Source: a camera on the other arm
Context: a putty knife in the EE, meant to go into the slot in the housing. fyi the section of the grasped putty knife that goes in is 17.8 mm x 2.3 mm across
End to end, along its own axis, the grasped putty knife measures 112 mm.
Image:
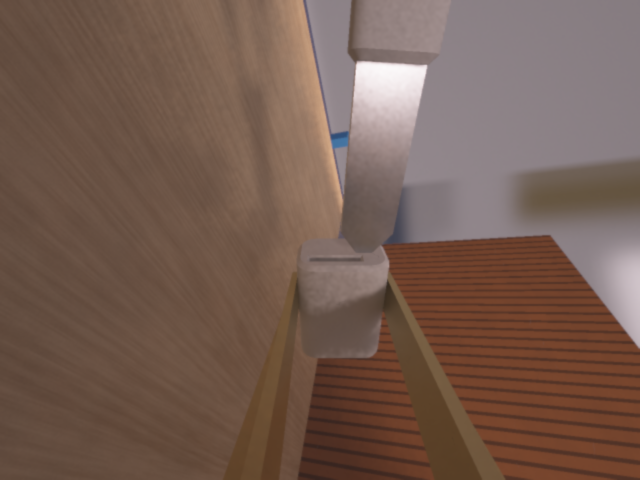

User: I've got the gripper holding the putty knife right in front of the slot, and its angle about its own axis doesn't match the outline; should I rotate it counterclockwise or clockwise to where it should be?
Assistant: Rotate it 4° clockwise.
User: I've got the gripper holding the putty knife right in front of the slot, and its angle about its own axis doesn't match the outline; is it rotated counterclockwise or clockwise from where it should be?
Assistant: It's rotated 4° counterclockwise from where it should be.
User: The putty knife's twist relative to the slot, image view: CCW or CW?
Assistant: CCW
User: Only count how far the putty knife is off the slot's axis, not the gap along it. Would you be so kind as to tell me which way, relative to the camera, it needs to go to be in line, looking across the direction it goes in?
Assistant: Toward the camera
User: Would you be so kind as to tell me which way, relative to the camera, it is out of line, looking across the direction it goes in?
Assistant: Away from the camera
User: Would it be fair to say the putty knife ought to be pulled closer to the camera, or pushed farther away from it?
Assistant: pulled
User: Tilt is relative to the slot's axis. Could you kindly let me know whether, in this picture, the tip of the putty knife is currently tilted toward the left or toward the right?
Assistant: The tip is tilted toward the left.
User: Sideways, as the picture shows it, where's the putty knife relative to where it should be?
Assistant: Too far right
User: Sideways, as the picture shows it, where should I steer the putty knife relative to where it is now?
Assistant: Further left
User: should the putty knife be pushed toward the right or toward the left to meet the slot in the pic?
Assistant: toward the left
